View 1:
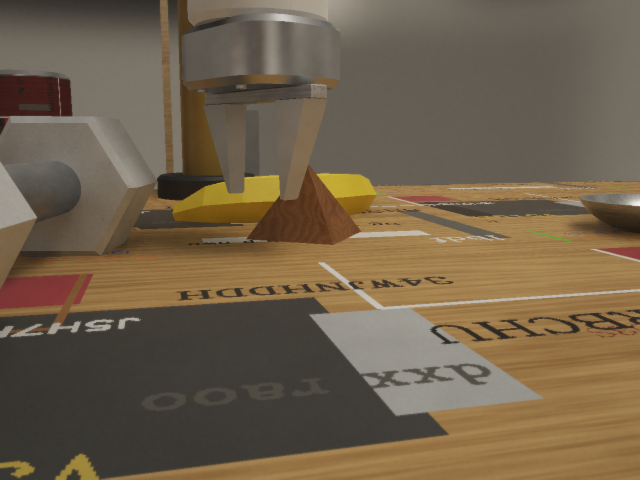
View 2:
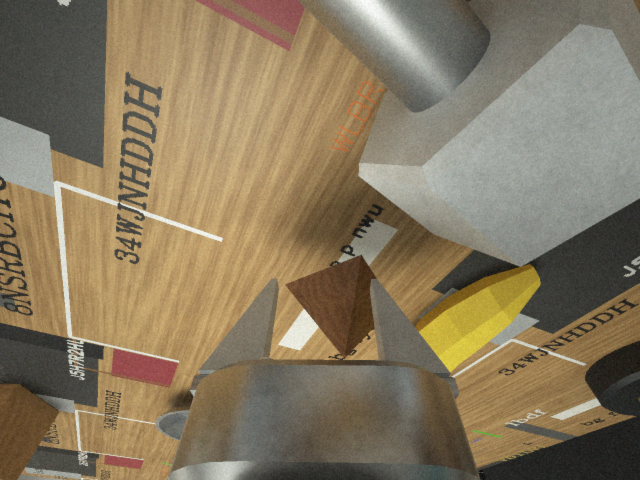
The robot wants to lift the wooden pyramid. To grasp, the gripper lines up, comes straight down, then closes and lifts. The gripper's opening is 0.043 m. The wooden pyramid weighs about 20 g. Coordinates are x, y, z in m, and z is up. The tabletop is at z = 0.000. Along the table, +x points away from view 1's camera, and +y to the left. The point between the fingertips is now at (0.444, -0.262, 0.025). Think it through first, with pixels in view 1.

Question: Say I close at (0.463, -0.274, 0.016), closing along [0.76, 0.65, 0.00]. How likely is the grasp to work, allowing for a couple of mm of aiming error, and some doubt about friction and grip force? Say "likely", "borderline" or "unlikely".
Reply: Open fingertips: (262, 206) and (312, 213)
Their height above the table: 0.016 m
Way in: clear.
The fingers overlap it by 0.009 m from their tips.
They meet a corner or a slope.
That's too steep for friction to hold.
Answer: unlikely
